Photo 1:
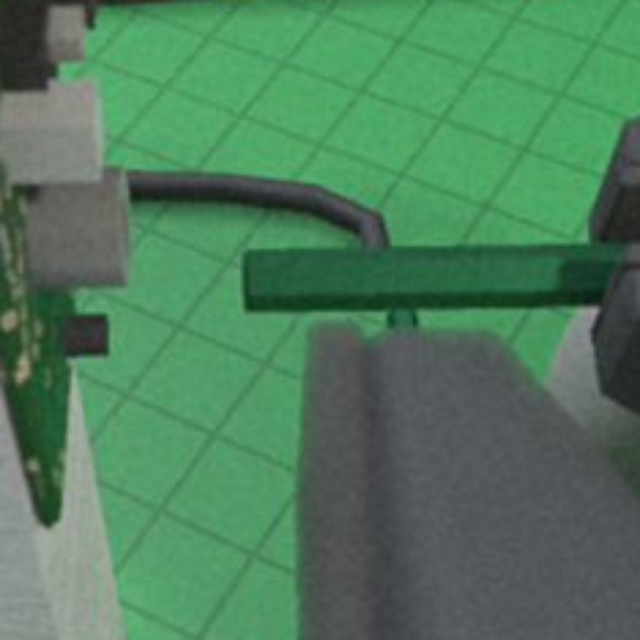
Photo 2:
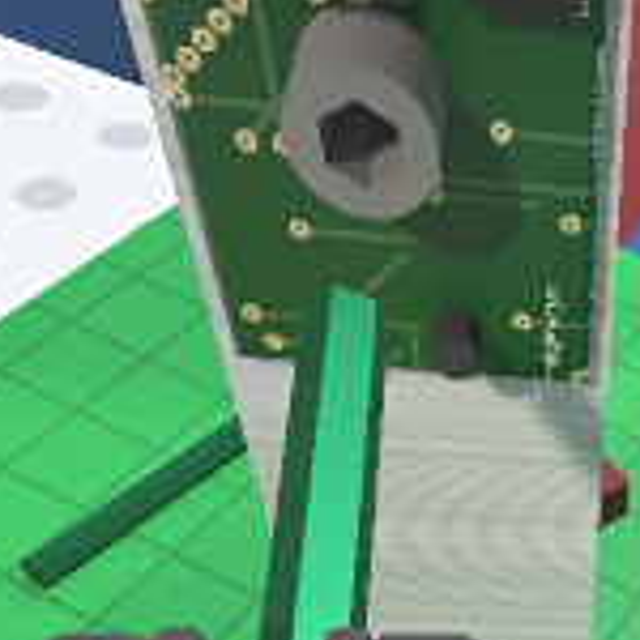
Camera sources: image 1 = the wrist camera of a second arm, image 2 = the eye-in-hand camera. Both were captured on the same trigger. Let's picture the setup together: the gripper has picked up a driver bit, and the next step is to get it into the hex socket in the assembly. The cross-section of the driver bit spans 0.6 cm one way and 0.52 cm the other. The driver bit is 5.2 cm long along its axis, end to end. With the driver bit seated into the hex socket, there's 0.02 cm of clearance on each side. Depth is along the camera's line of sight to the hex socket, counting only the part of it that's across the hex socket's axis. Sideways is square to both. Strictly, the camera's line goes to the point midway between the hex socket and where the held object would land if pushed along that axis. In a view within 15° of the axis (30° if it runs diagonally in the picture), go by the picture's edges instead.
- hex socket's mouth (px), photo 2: (361, 146)
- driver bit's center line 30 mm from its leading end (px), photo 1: (559, 275)
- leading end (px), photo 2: (346, 318)
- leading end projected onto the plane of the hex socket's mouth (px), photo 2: (361, 230)

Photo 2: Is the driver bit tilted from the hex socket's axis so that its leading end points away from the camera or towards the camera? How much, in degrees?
towards, 2°

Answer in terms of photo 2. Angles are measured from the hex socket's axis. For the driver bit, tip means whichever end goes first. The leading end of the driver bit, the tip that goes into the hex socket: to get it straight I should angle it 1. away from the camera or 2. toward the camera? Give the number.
1
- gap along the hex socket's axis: 11 mm
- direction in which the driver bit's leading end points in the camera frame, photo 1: [-1.00, 0.02, -0.03]
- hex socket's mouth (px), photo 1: (125, 227)
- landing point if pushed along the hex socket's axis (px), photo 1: (131, 283)
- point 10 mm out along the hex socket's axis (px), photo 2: (347, 229)

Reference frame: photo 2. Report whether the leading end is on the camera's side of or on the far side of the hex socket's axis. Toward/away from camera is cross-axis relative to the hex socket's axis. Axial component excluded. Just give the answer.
far side

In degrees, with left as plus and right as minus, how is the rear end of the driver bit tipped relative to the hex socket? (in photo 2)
-2°
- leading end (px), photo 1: (243, 281)

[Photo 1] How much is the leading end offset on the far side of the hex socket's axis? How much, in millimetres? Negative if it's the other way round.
4

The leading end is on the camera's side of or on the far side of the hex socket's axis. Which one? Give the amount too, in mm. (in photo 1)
far side, 4 mm

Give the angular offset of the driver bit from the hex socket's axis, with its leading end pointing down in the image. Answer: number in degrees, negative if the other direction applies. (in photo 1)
0
